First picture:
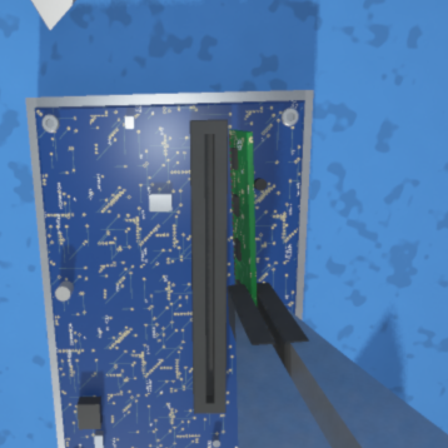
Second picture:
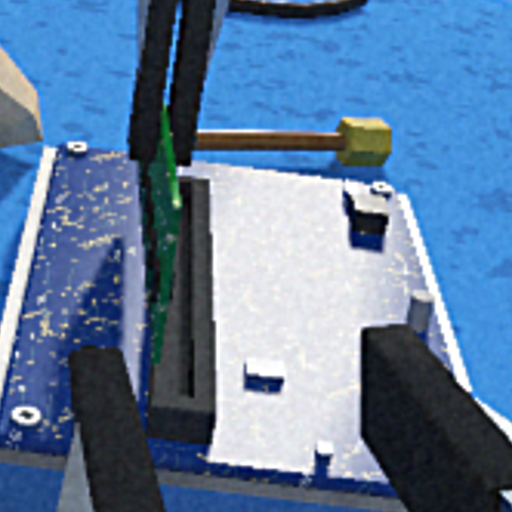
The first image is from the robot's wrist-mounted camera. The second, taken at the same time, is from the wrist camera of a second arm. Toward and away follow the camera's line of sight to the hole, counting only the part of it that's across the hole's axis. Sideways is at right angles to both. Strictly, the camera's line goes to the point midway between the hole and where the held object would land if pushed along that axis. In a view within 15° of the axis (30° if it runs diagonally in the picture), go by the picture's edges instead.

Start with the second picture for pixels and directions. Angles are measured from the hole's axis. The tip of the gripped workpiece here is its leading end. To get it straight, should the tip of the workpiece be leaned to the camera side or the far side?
Lean it 2° to the far side.

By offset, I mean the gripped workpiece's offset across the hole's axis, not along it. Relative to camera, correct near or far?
Far

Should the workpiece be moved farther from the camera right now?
Yes

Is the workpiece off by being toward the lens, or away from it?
Toward the lens, 2.5 mm.

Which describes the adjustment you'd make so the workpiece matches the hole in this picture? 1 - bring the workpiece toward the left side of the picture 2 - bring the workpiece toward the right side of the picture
2

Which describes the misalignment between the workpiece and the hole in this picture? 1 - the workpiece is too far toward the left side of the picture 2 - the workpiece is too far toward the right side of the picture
1

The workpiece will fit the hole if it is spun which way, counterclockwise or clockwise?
clockwise

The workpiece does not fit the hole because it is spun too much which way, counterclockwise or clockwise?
counterclockwise

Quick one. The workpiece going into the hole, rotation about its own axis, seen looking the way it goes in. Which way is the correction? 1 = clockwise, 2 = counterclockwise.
1
